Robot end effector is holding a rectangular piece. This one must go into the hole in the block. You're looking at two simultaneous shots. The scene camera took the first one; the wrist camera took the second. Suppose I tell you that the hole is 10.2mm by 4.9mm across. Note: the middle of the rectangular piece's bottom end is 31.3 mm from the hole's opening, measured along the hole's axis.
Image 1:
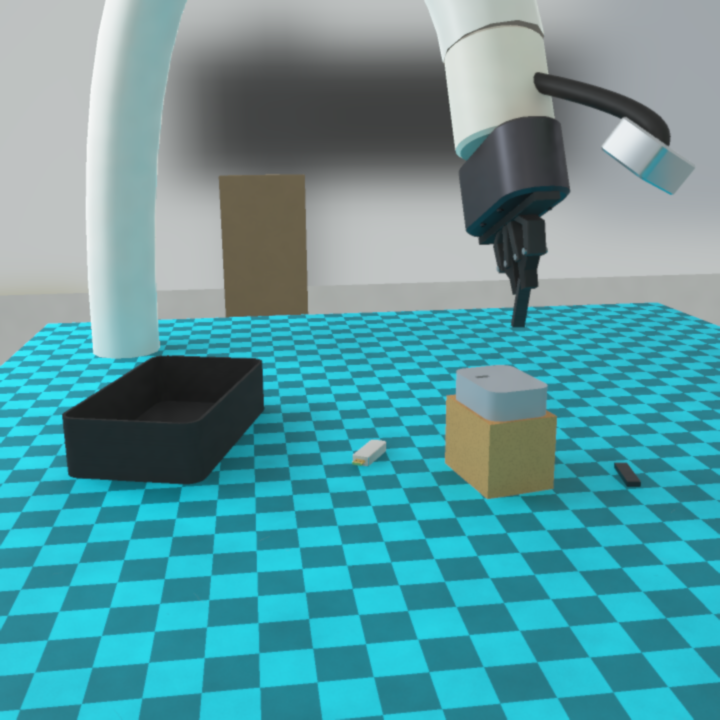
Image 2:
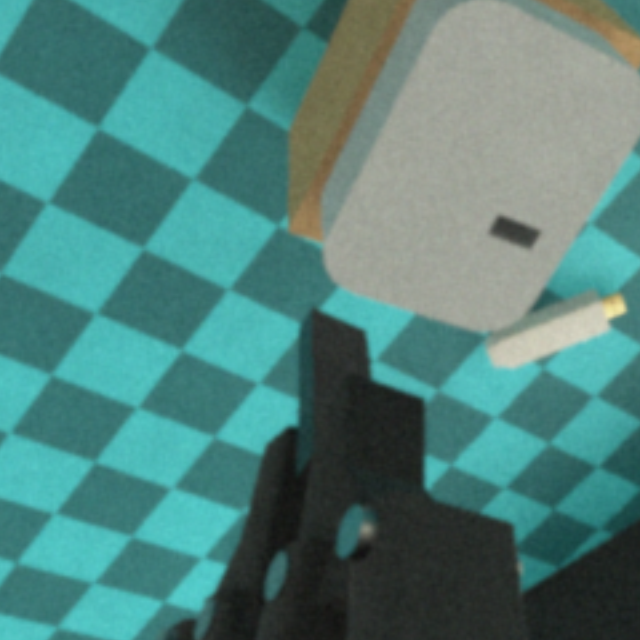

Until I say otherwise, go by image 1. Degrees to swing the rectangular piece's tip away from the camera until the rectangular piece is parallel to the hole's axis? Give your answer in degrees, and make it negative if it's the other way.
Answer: -4.5

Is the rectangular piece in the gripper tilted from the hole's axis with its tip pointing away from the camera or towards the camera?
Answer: Away

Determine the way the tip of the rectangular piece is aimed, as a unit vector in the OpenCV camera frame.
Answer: [-0.09, 0.94, 0.34]

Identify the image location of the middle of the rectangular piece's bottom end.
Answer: (517, 326)

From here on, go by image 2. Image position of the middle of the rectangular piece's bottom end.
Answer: (333, 329)

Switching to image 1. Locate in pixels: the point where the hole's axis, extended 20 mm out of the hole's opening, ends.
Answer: (483, 349)

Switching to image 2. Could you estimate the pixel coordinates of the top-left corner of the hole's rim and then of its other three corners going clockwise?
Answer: (498, 214), (542, 231), (530, 250), (487, 233)

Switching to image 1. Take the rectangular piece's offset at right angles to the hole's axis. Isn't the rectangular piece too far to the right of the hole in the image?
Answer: Yes

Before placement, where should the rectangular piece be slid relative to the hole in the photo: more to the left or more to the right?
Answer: It should be slid more to the left.

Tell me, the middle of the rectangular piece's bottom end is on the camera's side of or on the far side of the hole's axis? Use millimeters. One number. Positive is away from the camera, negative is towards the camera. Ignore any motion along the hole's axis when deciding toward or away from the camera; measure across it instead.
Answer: 27.9

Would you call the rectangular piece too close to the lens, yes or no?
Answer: No

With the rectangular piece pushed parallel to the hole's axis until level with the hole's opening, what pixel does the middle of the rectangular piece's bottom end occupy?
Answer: (515, 367)

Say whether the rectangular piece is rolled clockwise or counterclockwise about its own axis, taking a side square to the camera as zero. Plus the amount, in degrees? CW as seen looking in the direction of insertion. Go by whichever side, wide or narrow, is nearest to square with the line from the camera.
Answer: Can't tell exactly from this view: somewhere between 10.0° counterclockwise and 46.0° counterclockwise. I'd look again from closer, or from another side.

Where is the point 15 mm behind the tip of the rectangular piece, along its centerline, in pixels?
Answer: (520, 307)

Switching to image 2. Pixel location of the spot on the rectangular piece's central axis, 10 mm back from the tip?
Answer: (335, 362)

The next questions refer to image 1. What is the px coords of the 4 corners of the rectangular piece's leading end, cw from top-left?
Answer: (510, 325), (522, 325), (524, 327), (512, 327)

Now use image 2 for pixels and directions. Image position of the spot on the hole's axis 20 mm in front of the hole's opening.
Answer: (538, 288)

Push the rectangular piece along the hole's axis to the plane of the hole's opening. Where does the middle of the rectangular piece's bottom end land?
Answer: (327, 229)

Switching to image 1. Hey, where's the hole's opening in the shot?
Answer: (482, 376)

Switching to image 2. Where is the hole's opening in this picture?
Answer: (514, 232)

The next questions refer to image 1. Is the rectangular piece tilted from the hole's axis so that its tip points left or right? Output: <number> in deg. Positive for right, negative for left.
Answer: -6.4

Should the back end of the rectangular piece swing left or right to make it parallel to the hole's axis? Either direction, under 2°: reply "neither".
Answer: Left

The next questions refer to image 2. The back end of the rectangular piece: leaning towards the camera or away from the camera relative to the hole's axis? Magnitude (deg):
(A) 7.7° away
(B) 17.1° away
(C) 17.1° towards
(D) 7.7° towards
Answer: D

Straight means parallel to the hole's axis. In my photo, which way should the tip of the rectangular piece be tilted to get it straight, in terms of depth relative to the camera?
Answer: Toward the camera
